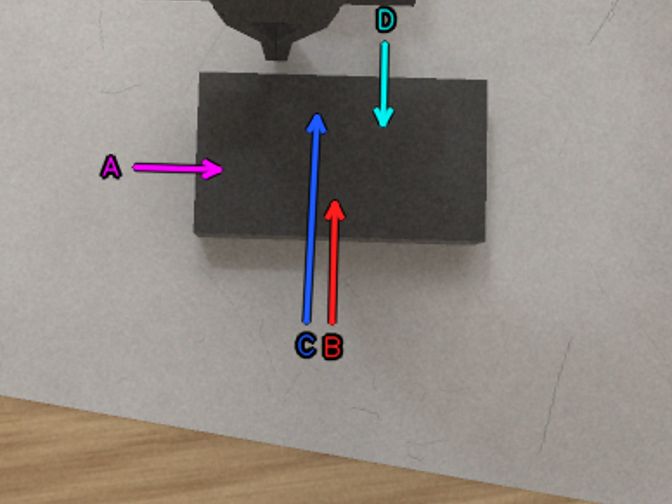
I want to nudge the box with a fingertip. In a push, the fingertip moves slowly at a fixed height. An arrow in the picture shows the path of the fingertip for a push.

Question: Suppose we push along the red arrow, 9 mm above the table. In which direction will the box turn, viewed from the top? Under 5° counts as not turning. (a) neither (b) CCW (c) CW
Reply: a
